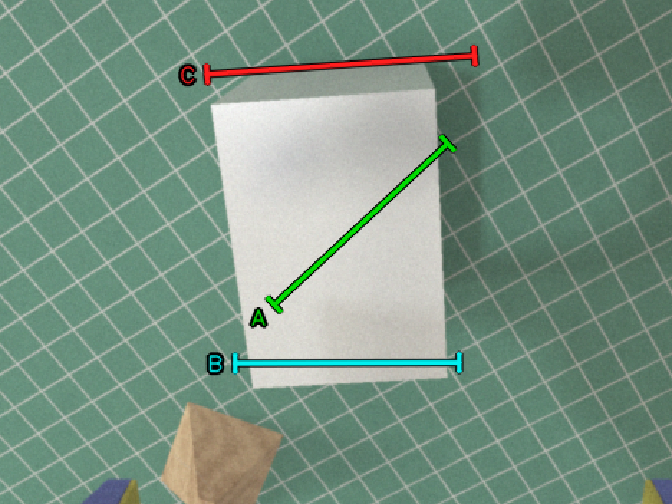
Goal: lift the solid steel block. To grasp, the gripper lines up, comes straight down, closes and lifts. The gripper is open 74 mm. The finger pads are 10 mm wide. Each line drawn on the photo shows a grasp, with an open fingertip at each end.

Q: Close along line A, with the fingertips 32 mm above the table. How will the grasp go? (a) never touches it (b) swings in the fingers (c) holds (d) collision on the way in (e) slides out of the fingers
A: d
